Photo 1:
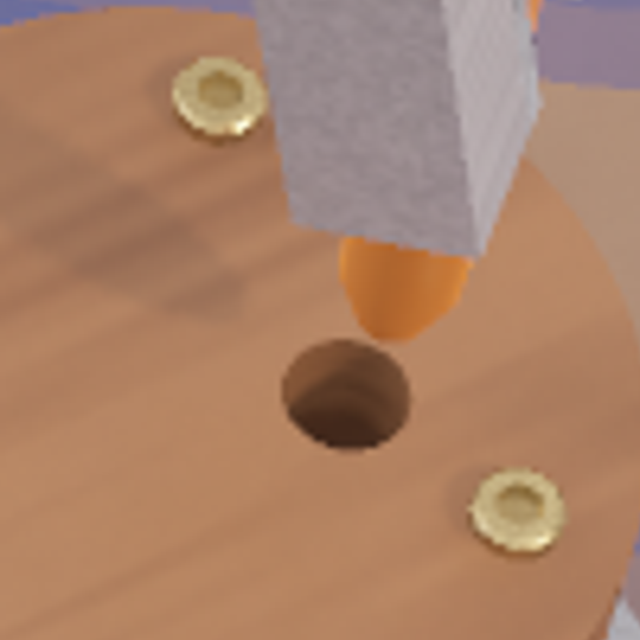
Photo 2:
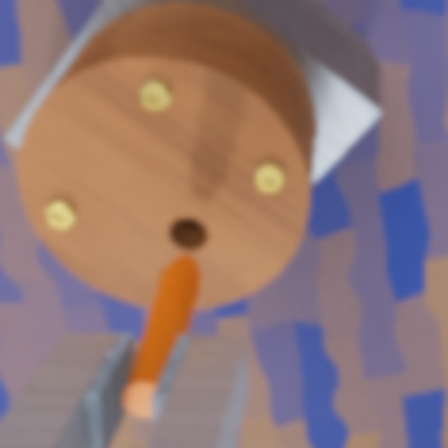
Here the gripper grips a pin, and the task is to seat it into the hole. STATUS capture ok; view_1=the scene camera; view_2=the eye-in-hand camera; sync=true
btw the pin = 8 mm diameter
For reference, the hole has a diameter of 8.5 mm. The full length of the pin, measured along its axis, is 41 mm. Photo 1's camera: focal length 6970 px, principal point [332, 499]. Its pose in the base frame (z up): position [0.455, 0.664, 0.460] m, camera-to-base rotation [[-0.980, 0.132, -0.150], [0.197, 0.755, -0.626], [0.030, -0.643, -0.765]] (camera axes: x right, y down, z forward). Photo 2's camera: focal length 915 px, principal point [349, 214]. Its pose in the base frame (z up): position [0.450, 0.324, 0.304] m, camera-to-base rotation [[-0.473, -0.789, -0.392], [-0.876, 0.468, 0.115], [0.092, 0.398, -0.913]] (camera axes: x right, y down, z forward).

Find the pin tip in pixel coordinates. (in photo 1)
[391, 312]

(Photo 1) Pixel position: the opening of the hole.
[346, 395]

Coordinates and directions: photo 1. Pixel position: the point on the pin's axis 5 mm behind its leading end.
[402, 269]

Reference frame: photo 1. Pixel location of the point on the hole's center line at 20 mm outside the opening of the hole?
[386, 221]

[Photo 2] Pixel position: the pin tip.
[186, 264]

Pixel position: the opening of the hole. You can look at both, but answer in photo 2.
[188, 234]

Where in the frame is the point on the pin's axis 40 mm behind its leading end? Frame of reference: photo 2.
[146, 397]

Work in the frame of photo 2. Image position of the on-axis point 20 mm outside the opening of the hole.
[171, 288]

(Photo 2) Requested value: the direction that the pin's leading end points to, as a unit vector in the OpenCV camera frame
[0.02, -0.52, 0.85]

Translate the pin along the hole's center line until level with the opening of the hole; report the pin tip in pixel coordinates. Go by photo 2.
[193, 240]

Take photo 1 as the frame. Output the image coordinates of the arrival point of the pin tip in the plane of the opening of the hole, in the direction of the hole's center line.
[372, 391]

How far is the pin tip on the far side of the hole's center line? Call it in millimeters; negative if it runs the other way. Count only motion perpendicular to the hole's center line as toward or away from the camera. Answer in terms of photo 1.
0.7

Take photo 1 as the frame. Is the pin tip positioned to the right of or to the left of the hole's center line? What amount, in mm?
right, 1.6 mm

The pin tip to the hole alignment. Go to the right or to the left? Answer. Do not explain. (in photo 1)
left

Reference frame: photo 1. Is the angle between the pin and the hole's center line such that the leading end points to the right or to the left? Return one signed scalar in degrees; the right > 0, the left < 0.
-1
